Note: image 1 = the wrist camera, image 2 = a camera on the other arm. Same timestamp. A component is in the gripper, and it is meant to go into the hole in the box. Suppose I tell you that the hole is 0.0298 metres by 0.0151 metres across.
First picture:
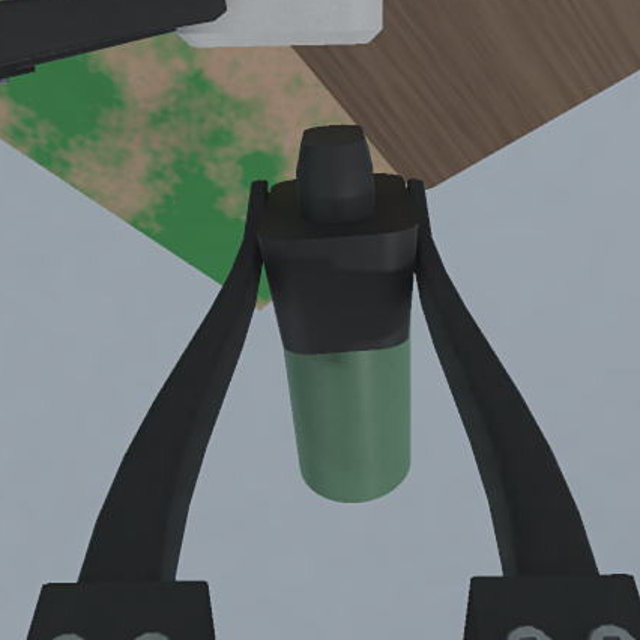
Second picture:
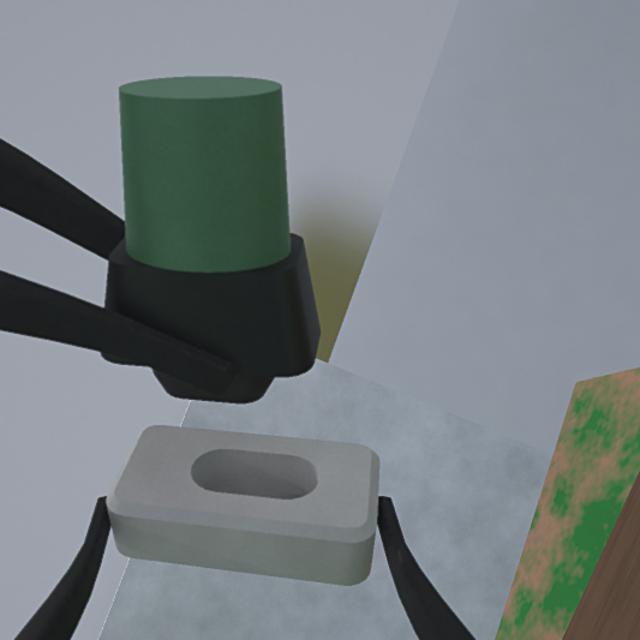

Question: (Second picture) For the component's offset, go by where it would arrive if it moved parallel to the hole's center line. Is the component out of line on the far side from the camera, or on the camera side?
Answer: On the far side from the camera, 10.0 mm.

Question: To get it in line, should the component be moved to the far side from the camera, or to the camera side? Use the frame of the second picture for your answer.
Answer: To the camera side, 10.0 mm.

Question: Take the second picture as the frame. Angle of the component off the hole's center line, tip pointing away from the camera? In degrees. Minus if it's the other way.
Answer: -2.6

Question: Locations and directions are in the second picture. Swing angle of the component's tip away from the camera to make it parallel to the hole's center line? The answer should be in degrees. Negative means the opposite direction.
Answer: +2.6

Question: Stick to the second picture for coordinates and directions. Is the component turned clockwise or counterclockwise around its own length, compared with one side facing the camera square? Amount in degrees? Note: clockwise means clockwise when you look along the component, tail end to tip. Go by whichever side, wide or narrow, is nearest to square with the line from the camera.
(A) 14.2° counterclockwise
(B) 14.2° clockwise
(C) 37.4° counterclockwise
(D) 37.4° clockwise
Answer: B

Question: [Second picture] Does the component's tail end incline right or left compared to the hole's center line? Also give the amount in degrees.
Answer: 0.7° right
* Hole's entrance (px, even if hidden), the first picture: [288, 36]
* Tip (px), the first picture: [332, 134]
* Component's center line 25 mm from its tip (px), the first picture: [342, 269]
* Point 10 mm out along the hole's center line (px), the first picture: [290, 89]
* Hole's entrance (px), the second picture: [254, 473]
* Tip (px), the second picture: [215, 388]
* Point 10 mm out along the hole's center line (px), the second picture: [253, 439]
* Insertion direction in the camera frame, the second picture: [0.04, 0.78, 0.62]
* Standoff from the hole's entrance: 17.3 mm
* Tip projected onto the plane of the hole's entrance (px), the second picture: [218, 446]
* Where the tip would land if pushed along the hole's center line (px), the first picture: [330, 38]

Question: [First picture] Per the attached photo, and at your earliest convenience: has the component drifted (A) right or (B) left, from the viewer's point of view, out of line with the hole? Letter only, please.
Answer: A

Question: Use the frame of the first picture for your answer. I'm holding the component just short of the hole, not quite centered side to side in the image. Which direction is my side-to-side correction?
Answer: Leftward.
